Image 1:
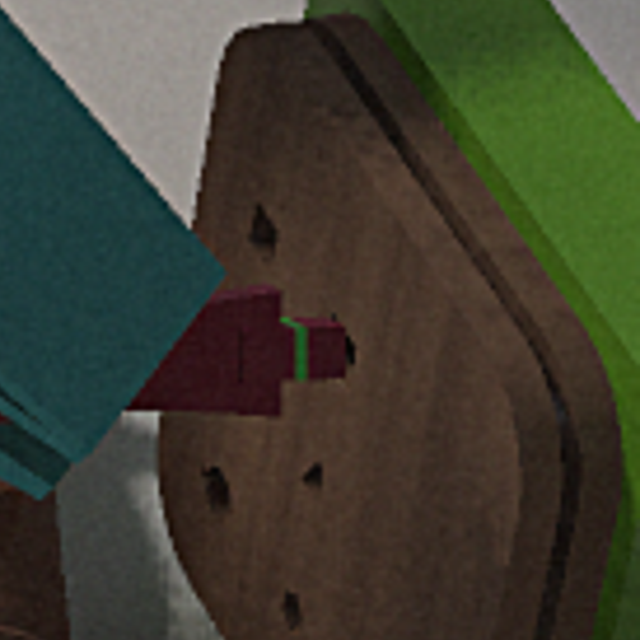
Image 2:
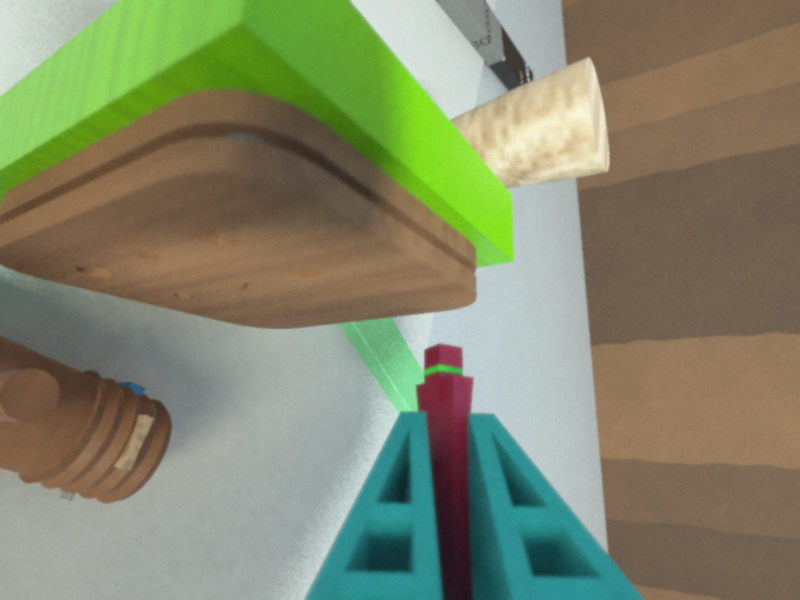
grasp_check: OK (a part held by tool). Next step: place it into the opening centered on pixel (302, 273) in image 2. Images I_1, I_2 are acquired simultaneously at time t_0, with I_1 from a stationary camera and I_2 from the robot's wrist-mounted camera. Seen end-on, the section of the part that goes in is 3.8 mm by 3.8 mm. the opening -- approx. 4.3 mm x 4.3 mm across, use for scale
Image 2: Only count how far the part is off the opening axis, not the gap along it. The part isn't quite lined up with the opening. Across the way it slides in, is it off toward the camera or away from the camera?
away

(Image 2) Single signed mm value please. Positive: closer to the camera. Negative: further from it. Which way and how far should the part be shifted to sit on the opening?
3.7

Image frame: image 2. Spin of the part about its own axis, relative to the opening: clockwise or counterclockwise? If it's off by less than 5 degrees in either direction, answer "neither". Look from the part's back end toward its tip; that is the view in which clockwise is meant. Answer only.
Counterclockwise

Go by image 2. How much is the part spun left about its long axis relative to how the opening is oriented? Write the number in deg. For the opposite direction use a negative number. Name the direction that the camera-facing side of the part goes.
28.7

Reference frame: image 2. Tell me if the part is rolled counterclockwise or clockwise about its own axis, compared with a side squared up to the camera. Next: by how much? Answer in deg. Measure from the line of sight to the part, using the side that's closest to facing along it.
34.5 degrees clockwise

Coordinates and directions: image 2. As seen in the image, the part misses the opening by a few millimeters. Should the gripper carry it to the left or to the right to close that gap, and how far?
To the left, 19.7 mm

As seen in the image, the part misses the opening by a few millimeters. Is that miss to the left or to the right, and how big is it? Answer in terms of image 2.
To the right, 19.7 mm

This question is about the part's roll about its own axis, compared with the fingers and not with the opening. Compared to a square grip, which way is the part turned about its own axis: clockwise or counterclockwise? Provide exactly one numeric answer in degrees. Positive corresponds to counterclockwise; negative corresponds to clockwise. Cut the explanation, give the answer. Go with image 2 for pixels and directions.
-28.6

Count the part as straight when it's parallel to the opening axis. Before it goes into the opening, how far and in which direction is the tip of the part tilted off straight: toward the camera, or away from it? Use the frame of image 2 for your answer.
5.8° away from the camera

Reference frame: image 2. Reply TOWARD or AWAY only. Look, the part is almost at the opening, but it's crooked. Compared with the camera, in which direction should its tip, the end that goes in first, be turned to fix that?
TOWARD
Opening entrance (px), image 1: [340, 352]
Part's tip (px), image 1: [335, 347]
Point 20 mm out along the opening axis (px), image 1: [89, 390]
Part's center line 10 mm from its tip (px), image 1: [203, 353]
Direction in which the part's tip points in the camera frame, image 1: [0.99, -0.03, 0.16]
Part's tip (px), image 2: [443, 348]
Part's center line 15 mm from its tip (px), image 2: [443, 460]
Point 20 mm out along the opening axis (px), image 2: [291, 425]
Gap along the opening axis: 8.9 mm
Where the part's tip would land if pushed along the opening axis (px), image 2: [443, 286]
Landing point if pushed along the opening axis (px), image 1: [450, 329]

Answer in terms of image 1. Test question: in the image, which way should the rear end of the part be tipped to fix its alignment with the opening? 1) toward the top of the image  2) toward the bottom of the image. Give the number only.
2

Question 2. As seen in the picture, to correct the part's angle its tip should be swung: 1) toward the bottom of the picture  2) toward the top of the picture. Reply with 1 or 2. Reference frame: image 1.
2
